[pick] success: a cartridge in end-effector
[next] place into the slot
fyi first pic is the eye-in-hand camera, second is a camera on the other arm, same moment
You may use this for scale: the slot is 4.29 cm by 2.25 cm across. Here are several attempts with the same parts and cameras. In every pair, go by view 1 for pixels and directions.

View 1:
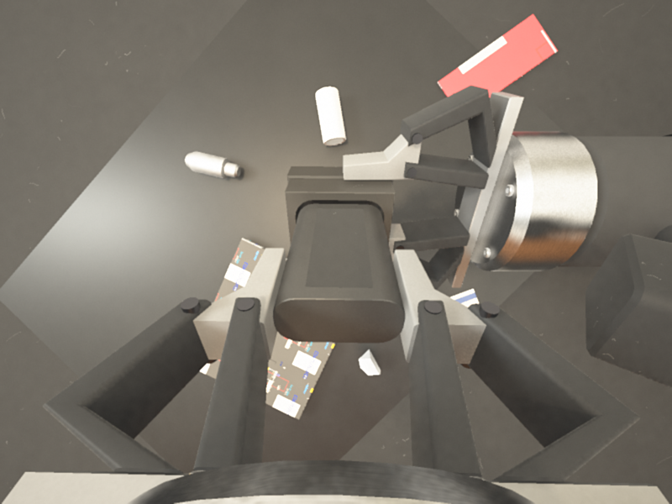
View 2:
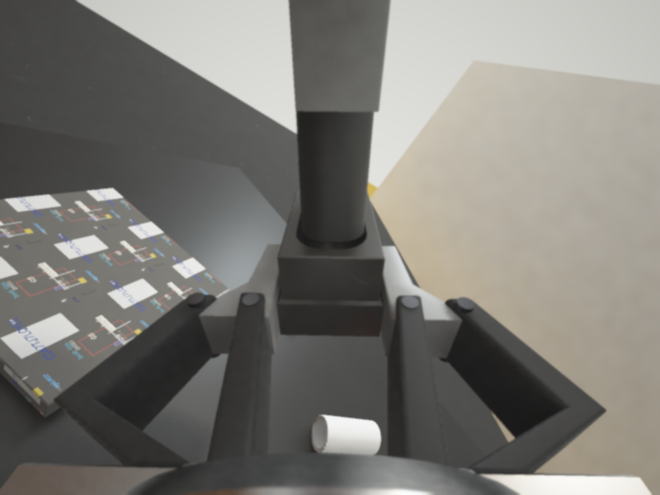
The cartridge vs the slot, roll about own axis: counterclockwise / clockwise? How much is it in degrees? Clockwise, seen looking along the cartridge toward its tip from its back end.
0°

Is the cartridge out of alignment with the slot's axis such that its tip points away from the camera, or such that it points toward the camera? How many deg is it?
0°

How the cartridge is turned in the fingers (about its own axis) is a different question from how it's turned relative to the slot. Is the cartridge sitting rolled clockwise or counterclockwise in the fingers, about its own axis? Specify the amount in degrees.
0°

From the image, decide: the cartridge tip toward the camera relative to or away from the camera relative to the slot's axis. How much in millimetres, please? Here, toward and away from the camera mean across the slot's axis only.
Toward, 0.4 mm

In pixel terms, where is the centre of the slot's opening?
(339, 221)

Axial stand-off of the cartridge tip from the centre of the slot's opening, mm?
1.6 mm

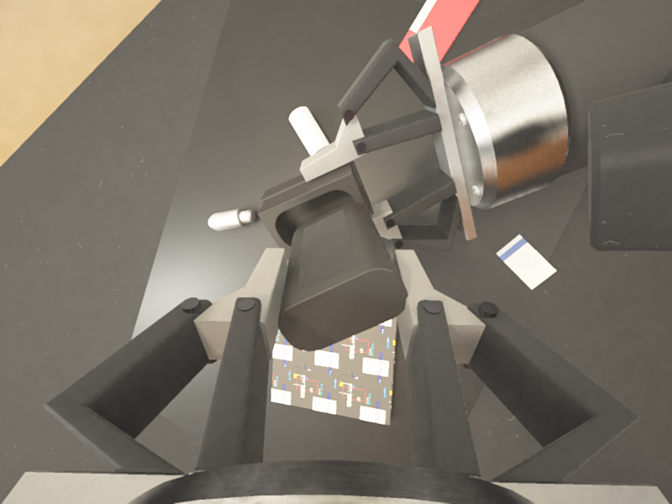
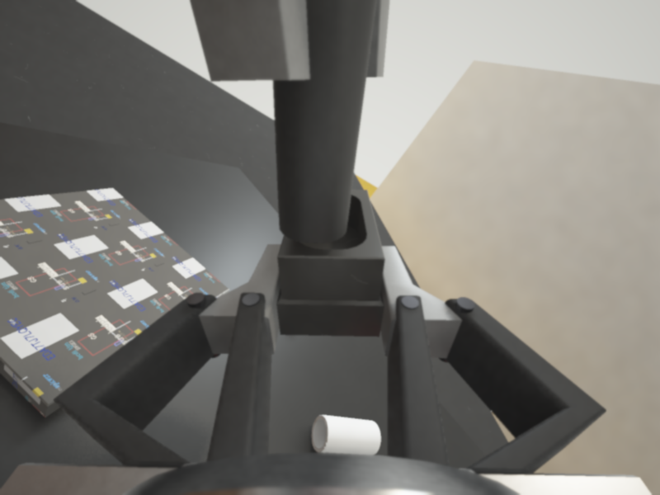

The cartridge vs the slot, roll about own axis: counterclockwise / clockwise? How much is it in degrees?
Counterclockwise, 3°

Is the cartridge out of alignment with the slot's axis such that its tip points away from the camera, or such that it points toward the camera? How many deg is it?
Away, 5°

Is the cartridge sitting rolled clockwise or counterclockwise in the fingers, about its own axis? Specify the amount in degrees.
Counterclockwise, 27°

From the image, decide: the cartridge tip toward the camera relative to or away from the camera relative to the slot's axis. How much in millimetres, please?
Away, 2.4 mm

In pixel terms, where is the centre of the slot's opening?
(316, 220)

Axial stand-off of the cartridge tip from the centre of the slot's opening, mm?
6.6 mm

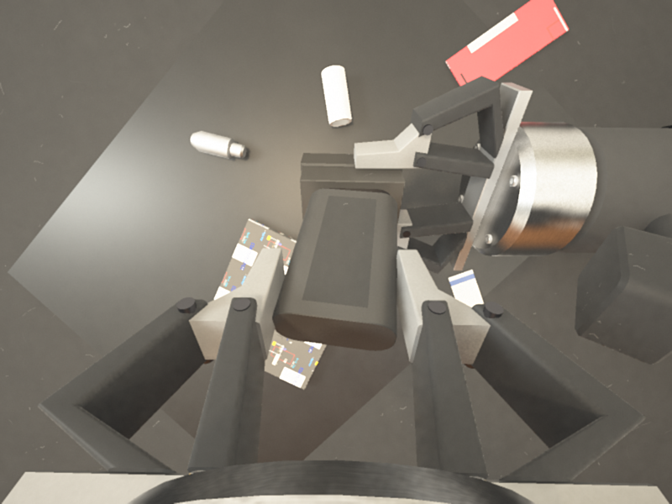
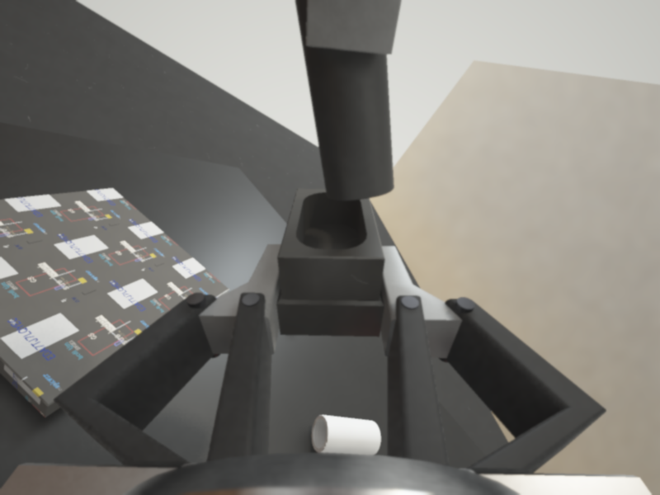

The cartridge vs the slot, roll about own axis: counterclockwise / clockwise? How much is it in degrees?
Counterclockwise, 1°

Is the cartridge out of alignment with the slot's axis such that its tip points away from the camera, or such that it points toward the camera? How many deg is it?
Toward, 9°

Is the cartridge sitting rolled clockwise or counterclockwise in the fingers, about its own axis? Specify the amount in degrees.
Counterclockwise, 1°

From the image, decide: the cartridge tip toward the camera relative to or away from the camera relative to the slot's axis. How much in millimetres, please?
Toward, 8.0 mm

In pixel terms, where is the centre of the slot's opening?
(351, 208)

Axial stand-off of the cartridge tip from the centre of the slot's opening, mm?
12.7 mm

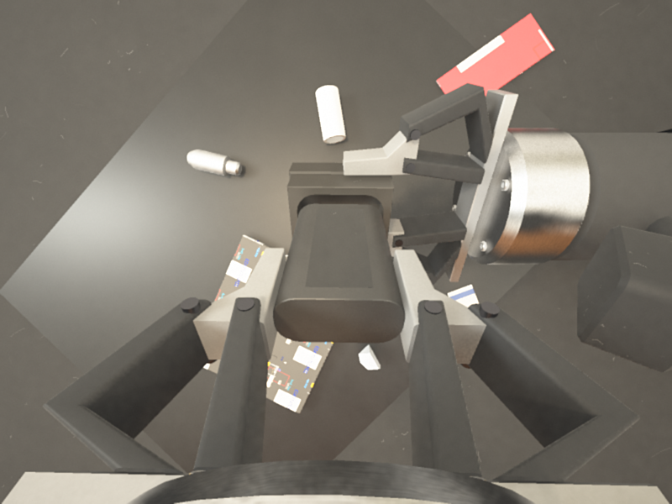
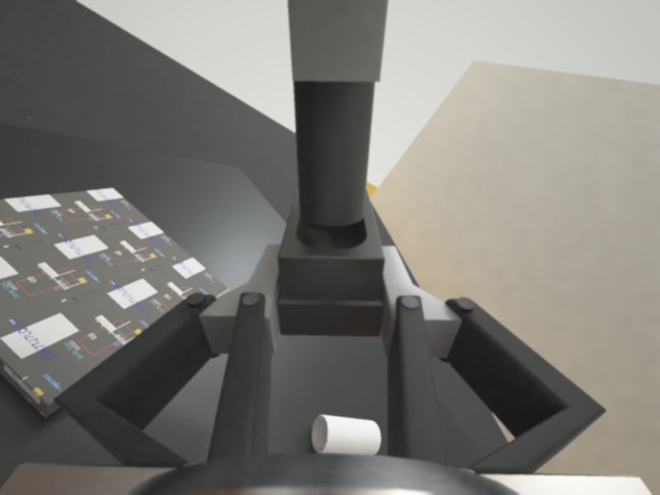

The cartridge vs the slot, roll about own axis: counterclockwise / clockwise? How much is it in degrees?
0°

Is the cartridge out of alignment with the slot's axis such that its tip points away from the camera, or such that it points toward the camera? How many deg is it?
0°

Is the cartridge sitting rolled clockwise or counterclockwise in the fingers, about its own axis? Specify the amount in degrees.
0°

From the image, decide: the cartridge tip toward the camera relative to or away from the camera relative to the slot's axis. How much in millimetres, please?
0.0 mm

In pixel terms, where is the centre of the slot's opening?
(340, 215)

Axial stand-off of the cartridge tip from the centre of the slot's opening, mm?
6.8 mm

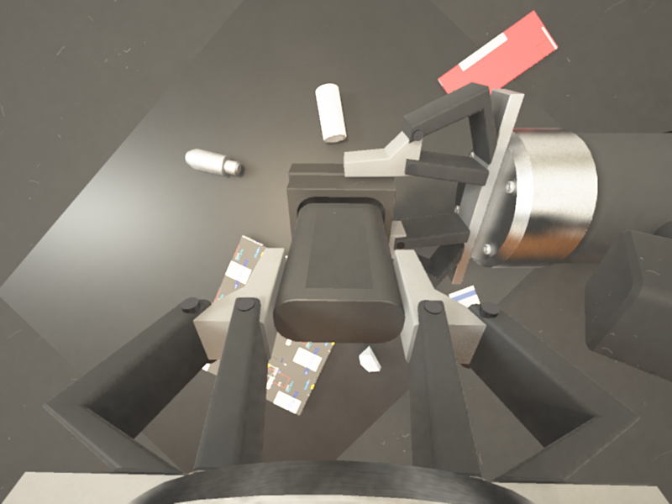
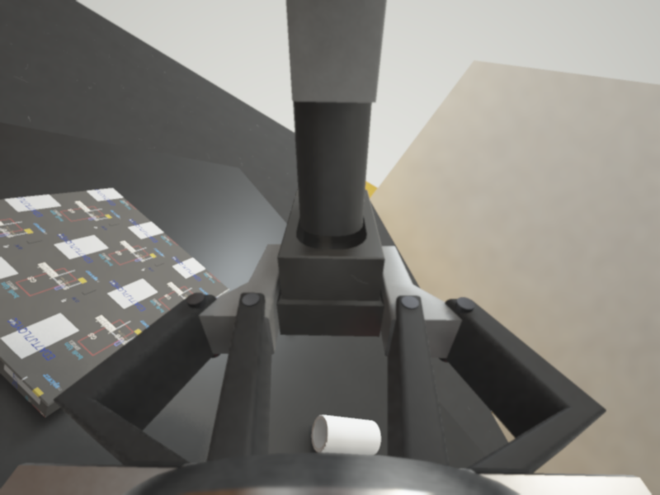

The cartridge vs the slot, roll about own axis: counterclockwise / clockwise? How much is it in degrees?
0°

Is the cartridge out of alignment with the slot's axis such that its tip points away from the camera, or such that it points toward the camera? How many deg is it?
0°

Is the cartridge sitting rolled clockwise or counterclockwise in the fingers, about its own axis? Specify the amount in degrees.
0°

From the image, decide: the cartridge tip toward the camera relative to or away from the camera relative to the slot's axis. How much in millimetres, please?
Away, 0.1 mm

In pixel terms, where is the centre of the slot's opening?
(340, 218)

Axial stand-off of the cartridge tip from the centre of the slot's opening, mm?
3.2 mm
